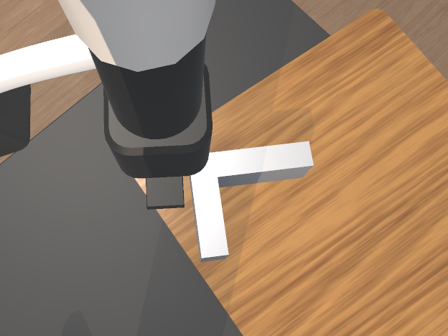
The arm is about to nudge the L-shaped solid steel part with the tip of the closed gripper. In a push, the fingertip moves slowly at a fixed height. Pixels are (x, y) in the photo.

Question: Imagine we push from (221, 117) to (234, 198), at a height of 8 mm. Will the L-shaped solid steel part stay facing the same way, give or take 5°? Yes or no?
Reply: Yes
